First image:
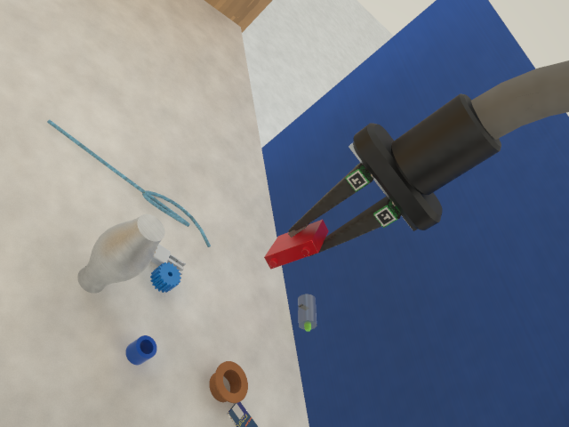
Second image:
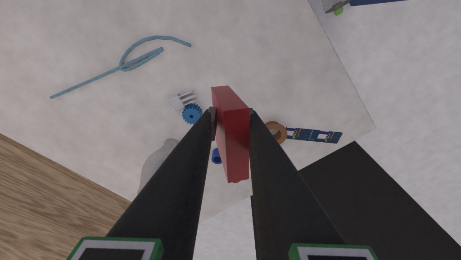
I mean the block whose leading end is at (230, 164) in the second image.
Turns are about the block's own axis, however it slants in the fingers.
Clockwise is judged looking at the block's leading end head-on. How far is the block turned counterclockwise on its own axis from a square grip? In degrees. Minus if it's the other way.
-13
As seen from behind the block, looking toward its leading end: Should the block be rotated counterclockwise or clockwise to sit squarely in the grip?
Clockwise
